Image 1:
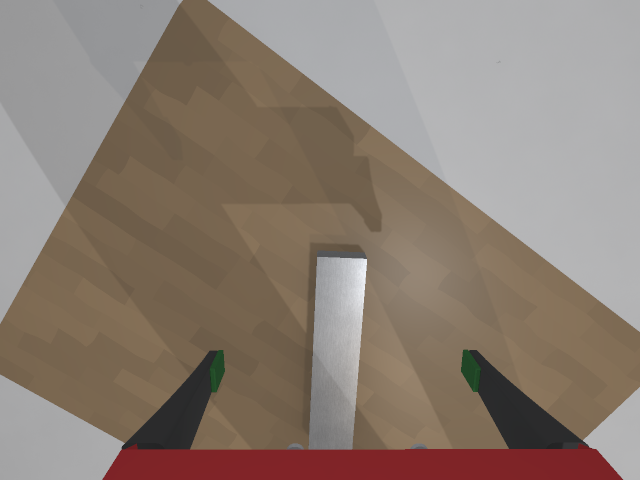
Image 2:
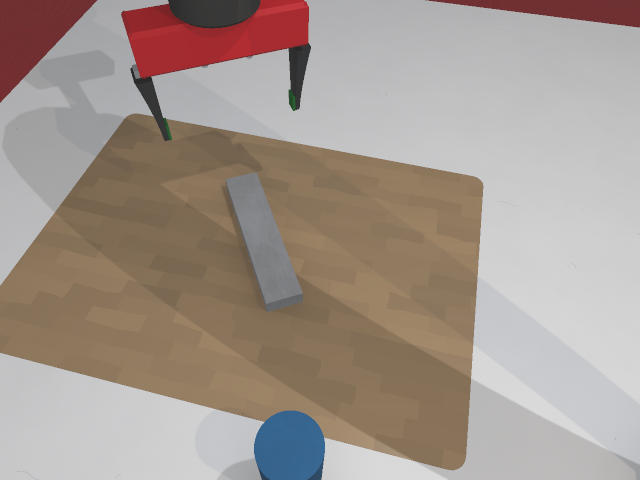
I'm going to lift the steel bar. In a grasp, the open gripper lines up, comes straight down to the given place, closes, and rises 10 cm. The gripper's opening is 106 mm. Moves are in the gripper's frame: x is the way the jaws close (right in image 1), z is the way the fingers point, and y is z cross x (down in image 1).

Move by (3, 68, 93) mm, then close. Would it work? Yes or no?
Yes
